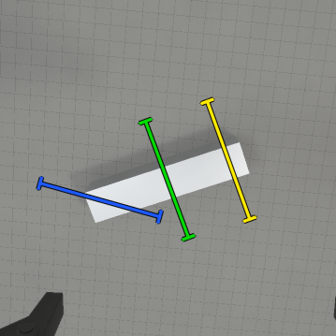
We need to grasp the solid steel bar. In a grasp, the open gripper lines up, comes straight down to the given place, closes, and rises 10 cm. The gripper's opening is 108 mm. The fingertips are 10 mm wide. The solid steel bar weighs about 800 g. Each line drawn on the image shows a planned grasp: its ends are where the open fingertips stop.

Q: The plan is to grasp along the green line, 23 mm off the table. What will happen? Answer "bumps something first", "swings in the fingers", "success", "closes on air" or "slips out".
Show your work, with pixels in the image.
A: Open fingertips: (145, 121) and (188, 237)
Way in: clear.
The fingers overlap it by 5 mm from their tips.
Width at the pads: 27 mm
Once gripped, the pads press on it head-on.
Weight: about 800 g
Center of mass: (166, 178), 2 mm horizontally from the middle of where it's gripped
The pads can hold that.
Answer: success
